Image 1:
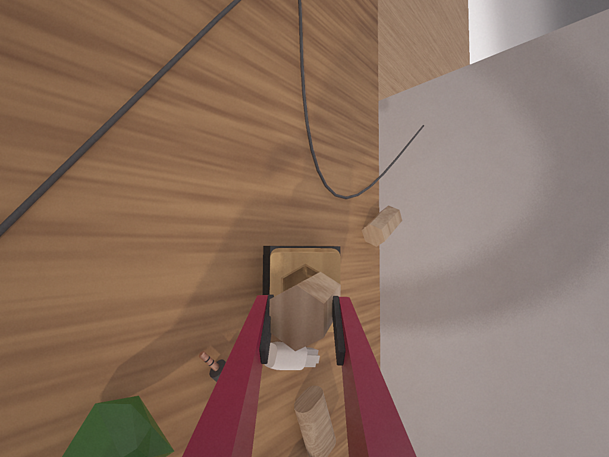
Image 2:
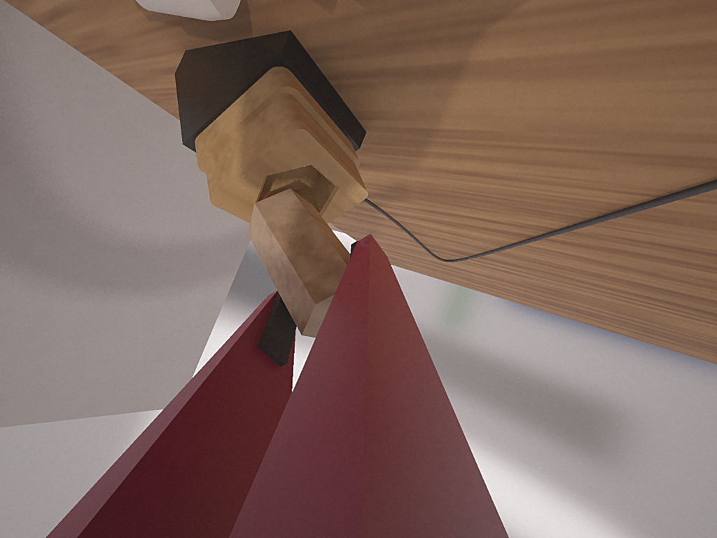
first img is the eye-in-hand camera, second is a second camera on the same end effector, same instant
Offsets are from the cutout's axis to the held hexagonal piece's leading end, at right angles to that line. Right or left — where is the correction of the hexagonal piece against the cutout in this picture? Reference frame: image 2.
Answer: Right
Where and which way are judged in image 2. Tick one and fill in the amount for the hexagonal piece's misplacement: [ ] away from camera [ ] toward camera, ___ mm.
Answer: Away from camera, 3.3 mm
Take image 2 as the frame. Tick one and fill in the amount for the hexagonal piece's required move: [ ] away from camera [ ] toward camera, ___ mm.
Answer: Toward camera, 3.3 mm
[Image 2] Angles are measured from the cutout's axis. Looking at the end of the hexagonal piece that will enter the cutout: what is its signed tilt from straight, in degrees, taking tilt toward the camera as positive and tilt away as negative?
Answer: -9°
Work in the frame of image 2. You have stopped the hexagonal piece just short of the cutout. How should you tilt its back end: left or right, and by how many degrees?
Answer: Left, 13°
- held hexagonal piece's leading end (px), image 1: (320, 295)
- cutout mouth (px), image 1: (305, 291)
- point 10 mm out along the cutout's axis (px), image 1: (305, 295)
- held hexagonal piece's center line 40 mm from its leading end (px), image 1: (297, 316)
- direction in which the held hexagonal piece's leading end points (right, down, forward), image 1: [0.27, 0.04, 0.96]
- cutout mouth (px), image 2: (297, 198)
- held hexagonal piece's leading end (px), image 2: (281, 219)
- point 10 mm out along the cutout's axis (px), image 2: (304, 220)
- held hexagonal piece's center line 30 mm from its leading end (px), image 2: (320, 280)
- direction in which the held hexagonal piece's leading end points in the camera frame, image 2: [-0.51, -0.68, 0.52]
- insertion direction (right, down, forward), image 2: [-0.32, -0.84, 0.44]
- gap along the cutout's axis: 4.5 mm
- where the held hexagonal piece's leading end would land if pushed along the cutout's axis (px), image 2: (278, 209)
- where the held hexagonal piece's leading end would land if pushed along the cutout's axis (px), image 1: (319, 293)
